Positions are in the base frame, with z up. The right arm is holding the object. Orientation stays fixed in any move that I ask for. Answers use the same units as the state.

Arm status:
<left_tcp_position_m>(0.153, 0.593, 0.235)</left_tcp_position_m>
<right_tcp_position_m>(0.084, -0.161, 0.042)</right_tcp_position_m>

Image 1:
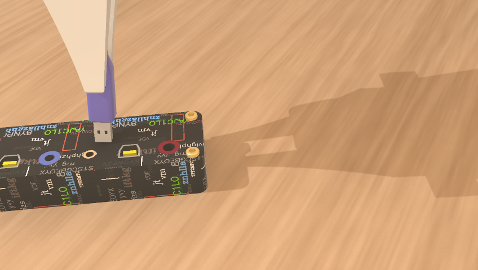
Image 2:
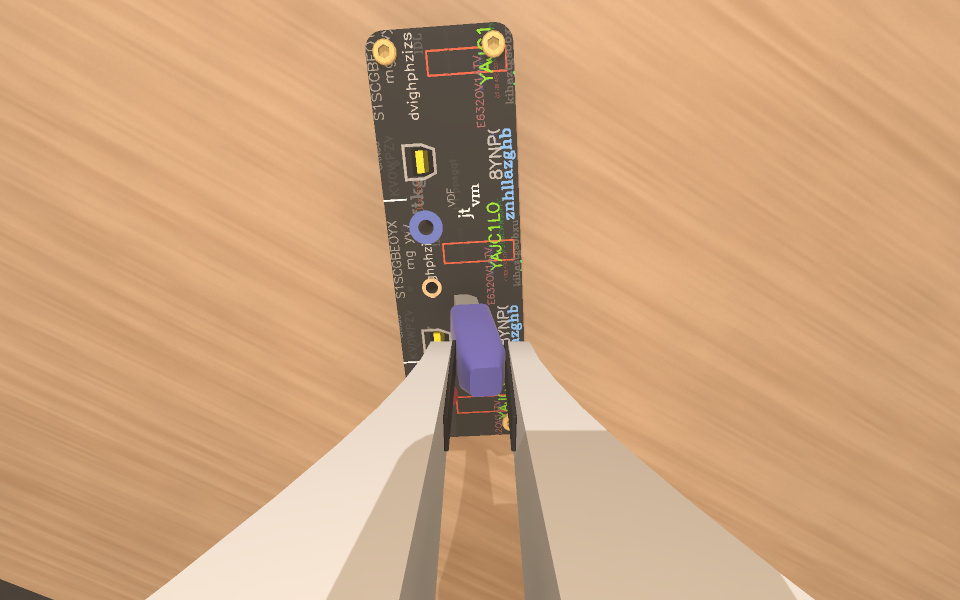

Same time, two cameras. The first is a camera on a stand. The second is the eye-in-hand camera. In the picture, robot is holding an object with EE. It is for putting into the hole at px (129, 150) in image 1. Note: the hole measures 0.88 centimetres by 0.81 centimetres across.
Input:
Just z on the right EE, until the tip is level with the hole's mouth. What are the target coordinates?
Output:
(0.084, -0.161, 0.041)
